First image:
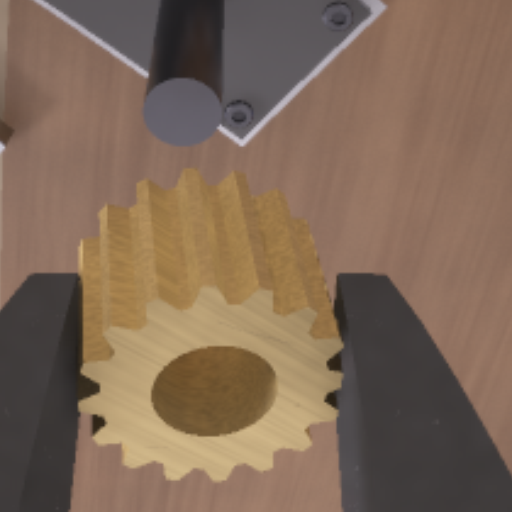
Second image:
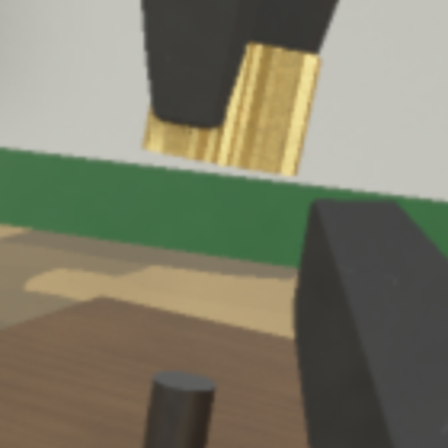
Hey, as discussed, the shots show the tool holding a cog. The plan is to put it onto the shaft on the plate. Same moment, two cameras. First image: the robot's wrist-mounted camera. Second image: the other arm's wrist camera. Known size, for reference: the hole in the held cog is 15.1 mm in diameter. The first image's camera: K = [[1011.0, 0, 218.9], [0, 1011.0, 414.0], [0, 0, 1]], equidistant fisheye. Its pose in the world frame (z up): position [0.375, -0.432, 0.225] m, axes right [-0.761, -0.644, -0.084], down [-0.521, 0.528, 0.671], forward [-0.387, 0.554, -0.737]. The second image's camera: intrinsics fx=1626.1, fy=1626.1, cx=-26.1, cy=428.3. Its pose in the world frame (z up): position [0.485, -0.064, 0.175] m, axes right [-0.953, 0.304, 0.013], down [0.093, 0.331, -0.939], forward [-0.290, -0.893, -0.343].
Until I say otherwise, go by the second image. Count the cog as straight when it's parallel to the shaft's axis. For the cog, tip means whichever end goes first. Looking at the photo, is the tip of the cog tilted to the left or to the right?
To the left.

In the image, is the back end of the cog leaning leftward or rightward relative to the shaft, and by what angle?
Rightward, 3°

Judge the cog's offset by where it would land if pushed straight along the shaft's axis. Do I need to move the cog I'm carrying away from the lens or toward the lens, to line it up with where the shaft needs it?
I need to move it toward the lens.

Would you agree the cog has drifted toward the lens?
No

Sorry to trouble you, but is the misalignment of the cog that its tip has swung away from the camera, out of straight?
No
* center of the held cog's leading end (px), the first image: (196, 268)
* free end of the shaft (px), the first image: (182, 112)
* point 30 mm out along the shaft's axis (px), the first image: (174, 209)
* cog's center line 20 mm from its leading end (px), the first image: (211, 370)
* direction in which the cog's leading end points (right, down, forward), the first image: [-0.11, -0.72, 0.69]
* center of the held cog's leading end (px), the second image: (218, 162)
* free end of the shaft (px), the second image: (184, 380)
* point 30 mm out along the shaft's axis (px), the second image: (205, 242)
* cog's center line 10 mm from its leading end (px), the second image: (228, 113)
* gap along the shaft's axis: 46 mm
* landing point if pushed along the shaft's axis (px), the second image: (186, 376)
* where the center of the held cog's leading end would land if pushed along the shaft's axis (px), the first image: (204, 106)

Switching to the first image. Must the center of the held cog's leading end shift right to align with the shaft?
no
